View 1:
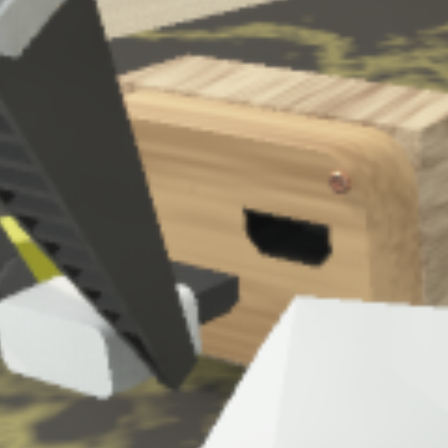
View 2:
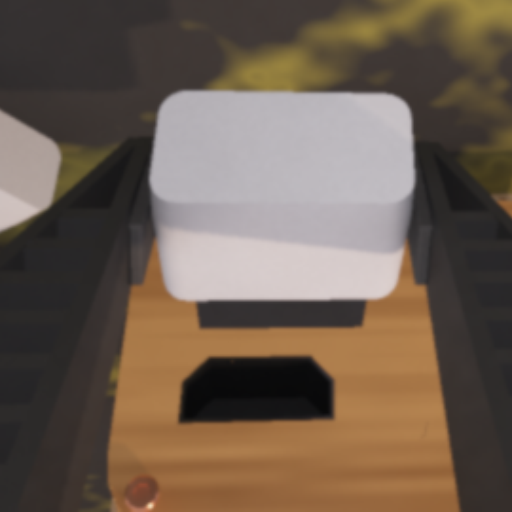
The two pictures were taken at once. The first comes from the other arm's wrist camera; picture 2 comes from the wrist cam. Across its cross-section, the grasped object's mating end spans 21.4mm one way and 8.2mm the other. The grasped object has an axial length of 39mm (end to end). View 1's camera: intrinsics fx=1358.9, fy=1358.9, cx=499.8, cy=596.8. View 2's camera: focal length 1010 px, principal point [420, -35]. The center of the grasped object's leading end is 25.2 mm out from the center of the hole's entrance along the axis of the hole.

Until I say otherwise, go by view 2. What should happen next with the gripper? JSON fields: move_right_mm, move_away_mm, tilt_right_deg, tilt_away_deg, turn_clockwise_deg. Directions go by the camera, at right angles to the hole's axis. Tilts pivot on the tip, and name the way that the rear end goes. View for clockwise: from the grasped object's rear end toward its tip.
{"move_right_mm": -3.1, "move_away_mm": -2.2, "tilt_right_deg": 1, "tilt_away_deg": 2, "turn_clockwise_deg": 0}

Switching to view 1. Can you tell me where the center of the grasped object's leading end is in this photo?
[198, 285]

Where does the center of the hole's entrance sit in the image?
[287, 239]

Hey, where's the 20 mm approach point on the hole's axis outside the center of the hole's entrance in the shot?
[226, 269]

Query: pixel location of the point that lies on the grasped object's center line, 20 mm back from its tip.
[128, 316]

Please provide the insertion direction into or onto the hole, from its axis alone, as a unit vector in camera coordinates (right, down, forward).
[0.51, -0.49, 0.71]

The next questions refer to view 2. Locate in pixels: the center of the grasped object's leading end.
[282, 299]

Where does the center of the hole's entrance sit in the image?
[258, 388]

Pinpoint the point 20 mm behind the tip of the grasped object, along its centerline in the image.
[284, 230]

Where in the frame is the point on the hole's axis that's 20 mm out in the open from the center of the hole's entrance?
[258, 332]

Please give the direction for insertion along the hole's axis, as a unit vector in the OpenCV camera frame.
[-0.12, 0.69, 0.72]

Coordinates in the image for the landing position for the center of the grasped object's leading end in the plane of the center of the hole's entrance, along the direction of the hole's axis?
[279, 372]

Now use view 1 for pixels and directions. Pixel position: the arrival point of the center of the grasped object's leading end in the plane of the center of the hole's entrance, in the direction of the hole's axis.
[277, 246]

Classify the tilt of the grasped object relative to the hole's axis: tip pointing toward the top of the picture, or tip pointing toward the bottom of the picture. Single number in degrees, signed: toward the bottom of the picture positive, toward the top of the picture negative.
2
